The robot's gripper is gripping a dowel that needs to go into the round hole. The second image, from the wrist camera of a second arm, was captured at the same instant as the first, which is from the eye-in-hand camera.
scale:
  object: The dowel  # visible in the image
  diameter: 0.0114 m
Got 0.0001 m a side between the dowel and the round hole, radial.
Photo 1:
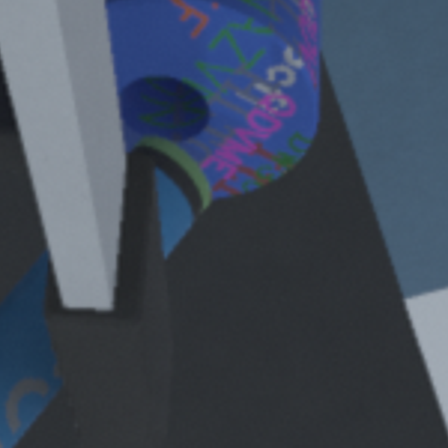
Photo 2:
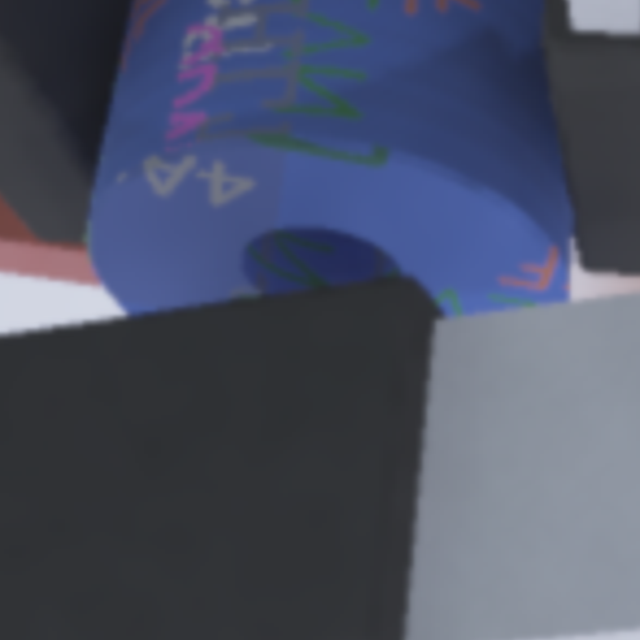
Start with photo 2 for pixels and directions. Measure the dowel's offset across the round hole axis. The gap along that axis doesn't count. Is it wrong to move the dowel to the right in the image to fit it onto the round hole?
No
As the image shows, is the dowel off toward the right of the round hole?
No
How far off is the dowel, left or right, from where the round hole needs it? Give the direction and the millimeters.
3 mm left
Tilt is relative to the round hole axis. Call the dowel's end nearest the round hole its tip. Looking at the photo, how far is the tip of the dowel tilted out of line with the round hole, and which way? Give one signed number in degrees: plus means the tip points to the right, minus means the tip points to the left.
15°
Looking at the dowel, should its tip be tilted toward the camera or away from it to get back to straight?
toward
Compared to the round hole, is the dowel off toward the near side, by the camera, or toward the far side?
Toward the far side, 3 mm.
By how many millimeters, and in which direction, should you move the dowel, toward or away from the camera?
3 mm toward the camera
